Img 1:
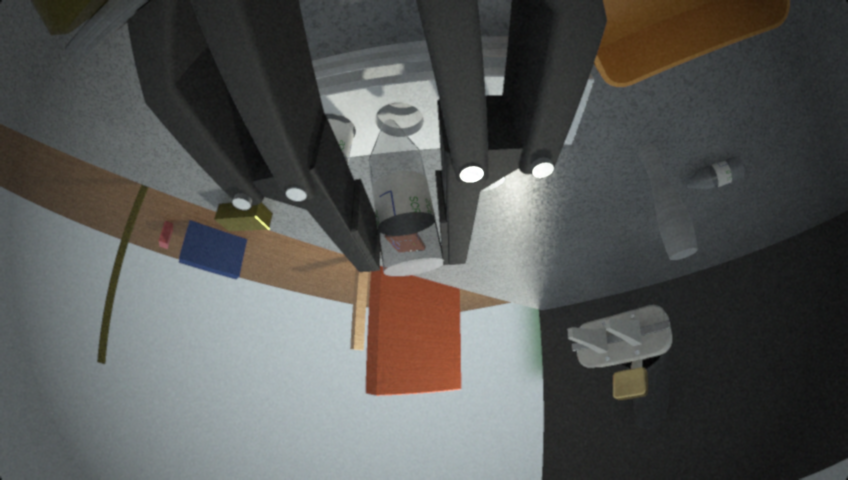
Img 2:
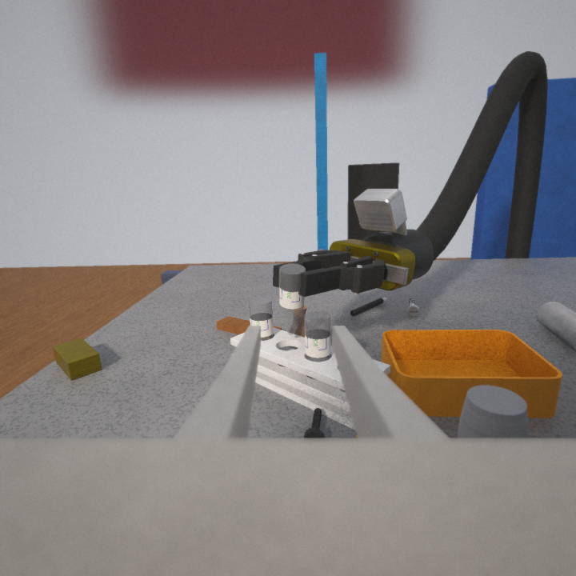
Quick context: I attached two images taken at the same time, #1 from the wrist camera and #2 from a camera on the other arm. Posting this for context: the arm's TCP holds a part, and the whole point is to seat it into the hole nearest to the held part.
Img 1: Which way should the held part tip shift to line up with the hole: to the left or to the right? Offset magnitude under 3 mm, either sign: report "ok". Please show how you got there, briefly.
Tip at [389, 123], hole at [399, 120]
Gap along the axis ≈ 8.3 mm
Pushed straight in, it lands at [390, 110]
Its miss has a component of 9.8 px to the left
Scale that way ≈ 2.14 px/mm
Offset = 9.8 / 2.14 = 4.6 mm
Answer: right
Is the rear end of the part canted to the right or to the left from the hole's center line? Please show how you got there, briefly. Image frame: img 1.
Tip at [389, 123]
50 mm back along its center line: [406, 226]
If it were straight, that would be at [379, 223]
The difference has a component of 28.0 px to the right
At about 2.78 px/mm, that's 28.0 / 2.78 = 10.1 mm
Its rear end leans asin(10.1 / 50) = 12° that way, so its tip points to the left
Answer: right
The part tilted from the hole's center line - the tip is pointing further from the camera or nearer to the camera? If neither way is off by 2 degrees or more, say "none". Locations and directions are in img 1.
nearer
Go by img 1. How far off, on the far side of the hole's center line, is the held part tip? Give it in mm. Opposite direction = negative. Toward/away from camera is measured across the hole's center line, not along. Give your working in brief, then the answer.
Img 1: tip at [389, 123], hole at [399, 120]
Img 2: tip at [290, 333], hole at [288, 345]
Let g be the gap along the axis, d the offset away from img 1's camera, and s the offset to the right in img 1
s ≈ -4.6 mm
In img 1 it looks 1.4 mm out along the axis: 0.69 g + 0.72 d + 0.02 s = 1.4
In img 2 it looks 10.5 mm out along the axis: 0.91 g - 0.22 d - 0.36 s = 10.5
Solving: g = 8.3 mm, d = -5.9 mm
Answer: -5.9
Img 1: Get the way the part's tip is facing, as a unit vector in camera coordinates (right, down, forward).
[-0.18, -0.93, 0.31]
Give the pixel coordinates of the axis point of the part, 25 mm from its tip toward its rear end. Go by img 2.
[291, 310]
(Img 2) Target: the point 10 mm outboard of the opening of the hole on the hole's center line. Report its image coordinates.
[288, 334]
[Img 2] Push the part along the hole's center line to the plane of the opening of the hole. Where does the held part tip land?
[291, 341]
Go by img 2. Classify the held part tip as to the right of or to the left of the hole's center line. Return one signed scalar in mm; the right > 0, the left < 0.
+2.7
